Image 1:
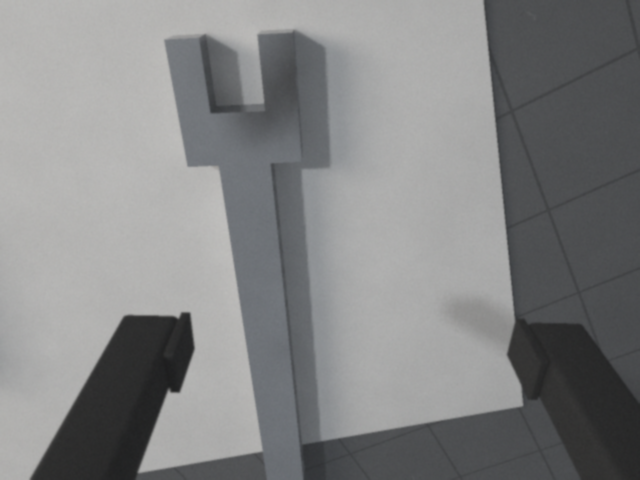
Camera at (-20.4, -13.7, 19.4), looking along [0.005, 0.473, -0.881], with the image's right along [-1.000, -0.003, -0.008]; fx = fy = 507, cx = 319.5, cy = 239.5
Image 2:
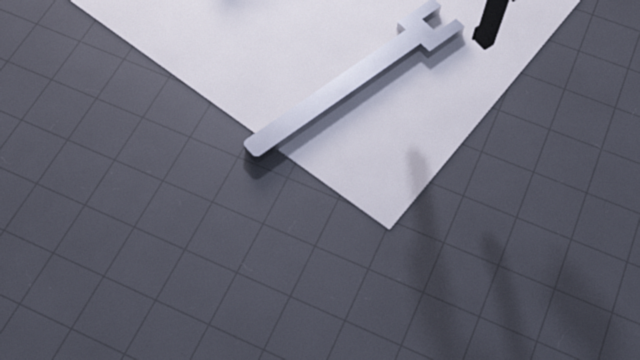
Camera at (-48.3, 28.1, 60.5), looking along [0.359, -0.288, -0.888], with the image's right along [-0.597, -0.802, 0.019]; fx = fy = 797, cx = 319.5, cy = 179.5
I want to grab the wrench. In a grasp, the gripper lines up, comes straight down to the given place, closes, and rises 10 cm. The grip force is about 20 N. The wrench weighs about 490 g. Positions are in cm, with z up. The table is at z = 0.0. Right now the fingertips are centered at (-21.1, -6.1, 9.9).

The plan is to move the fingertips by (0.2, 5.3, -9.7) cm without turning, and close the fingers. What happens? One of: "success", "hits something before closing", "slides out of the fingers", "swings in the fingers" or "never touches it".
hits something before closing

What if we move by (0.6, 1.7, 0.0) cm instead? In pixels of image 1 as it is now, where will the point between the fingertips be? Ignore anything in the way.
(327, 385)

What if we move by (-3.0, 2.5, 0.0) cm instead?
(465, 411)

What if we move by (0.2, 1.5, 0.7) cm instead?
(343, 401)

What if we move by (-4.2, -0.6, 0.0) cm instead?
(534, 312)

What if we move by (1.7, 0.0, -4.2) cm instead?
(290, 246)

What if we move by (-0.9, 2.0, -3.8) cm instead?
(371, 307)
